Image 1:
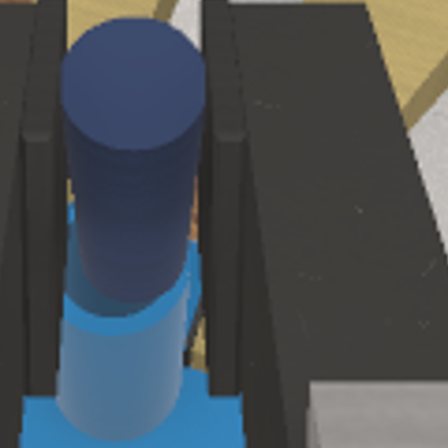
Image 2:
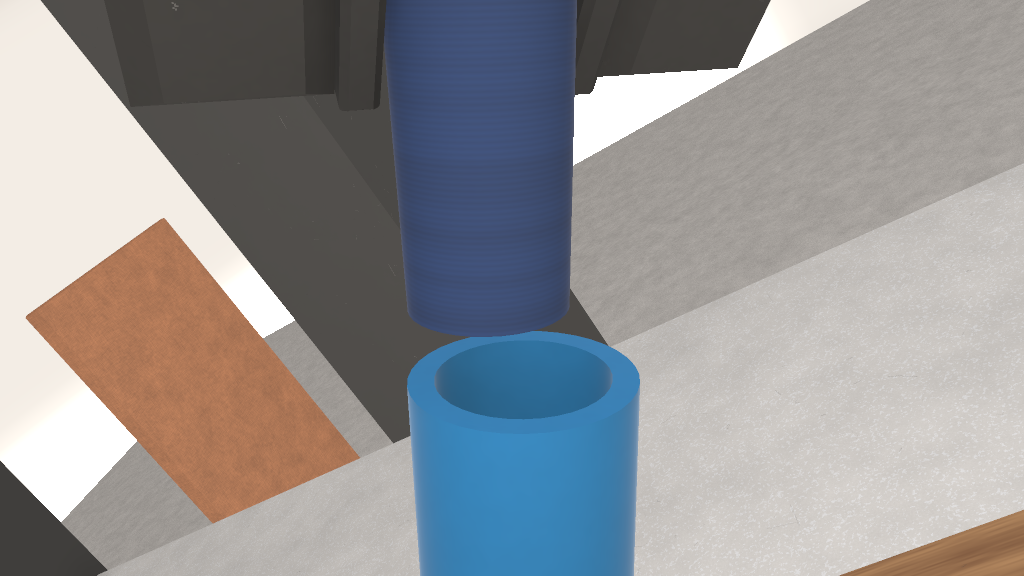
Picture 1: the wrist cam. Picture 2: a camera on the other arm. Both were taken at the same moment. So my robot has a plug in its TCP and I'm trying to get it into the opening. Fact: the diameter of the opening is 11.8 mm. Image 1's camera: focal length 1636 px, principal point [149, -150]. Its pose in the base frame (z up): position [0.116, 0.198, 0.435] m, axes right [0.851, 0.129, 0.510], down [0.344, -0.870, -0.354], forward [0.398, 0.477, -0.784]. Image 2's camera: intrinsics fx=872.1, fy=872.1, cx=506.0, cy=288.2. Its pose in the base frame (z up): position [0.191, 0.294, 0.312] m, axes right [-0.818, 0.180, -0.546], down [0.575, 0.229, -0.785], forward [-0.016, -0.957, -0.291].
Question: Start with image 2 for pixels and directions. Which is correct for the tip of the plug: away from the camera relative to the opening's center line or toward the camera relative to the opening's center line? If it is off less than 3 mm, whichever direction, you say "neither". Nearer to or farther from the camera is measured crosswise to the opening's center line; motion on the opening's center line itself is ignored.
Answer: neither
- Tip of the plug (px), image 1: [133, 251]
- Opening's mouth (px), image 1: [113, 260]
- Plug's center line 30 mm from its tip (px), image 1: [133, 115]
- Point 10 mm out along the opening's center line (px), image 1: [113, 221]
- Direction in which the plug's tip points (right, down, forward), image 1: [-0.01, 0.57, 0.82]
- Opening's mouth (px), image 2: [523, 376]
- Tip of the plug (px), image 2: [488, 304]
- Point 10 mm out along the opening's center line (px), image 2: [520, 231]
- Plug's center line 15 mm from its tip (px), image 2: [481, 67]
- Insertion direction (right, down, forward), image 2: [0.02, 0.94, 0.34]
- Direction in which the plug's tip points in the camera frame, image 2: [0.02, 0.94, 0.34]
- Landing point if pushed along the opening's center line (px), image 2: [490, 374]
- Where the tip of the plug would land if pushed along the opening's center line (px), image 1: [133, 269]
